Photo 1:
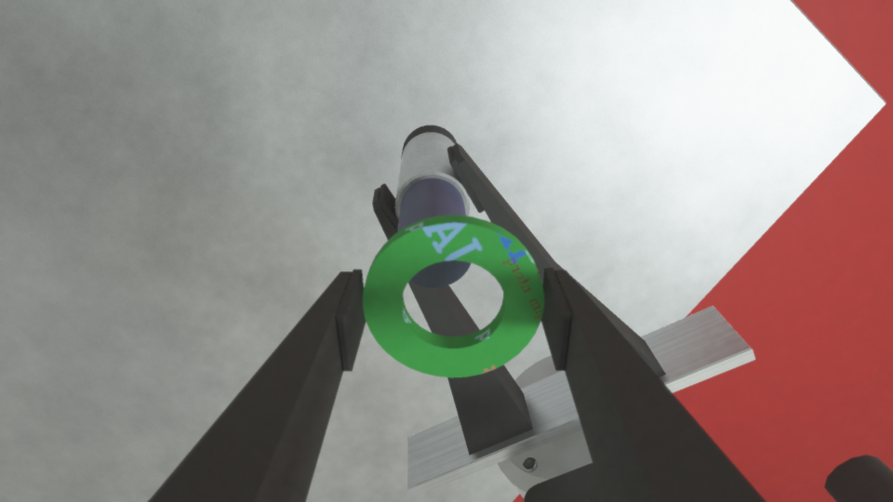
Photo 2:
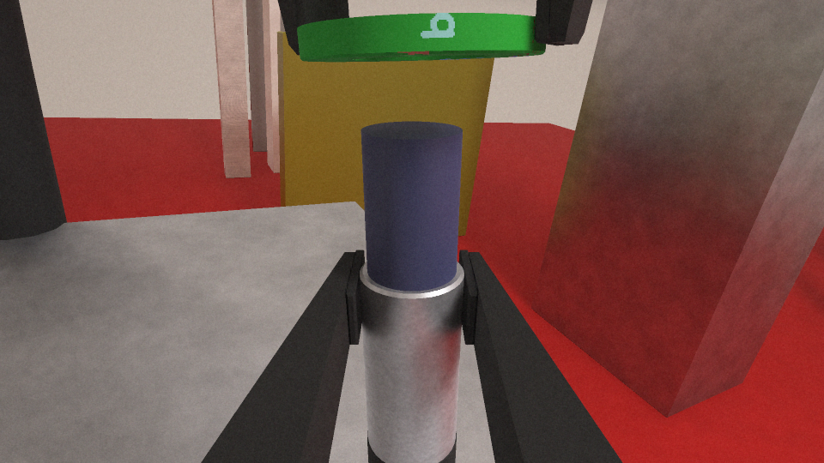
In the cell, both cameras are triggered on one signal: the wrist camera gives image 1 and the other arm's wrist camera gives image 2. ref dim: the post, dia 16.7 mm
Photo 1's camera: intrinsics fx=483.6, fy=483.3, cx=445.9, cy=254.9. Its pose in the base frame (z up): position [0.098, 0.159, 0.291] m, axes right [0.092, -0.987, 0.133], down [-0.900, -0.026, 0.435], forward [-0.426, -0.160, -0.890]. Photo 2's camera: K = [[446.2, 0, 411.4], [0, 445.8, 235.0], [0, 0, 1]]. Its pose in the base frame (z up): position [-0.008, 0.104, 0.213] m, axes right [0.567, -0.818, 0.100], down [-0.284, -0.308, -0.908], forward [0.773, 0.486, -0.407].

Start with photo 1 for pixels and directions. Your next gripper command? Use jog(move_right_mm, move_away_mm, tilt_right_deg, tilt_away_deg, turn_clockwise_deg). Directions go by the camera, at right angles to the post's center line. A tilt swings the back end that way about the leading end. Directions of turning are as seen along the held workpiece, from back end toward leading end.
jog(-3.4, -3.6, 3, 2, 0)
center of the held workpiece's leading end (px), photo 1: (453, 295)
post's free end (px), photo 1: (434, 254)
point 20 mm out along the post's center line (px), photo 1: (435, 307)
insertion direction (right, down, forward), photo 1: [-0.04, -0.47, 0.88]
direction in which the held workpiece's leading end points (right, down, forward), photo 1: [0.01, -0.44, 0.90]
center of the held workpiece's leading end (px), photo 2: (421, 58)
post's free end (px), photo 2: (411, 129)
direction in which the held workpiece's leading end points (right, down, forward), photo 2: [0.03, 0.94, 0.35]
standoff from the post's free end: 11.1 mm
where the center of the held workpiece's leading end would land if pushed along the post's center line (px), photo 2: (421, 134)
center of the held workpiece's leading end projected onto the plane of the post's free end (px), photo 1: (450, 268)
